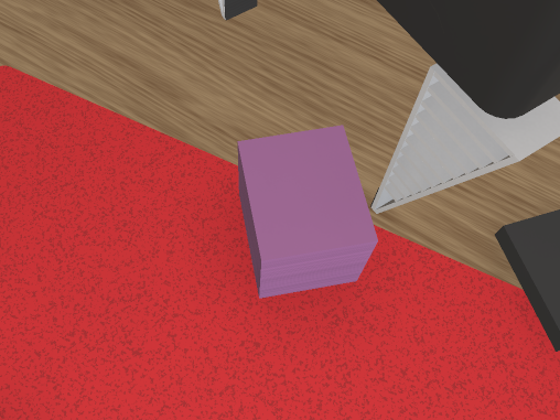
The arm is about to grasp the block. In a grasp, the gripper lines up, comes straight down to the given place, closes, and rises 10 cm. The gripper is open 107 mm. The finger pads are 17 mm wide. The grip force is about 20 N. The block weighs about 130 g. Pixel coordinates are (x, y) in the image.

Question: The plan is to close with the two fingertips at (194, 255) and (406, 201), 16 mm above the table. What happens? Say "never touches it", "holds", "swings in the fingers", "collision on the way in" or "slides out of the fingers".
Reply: holds
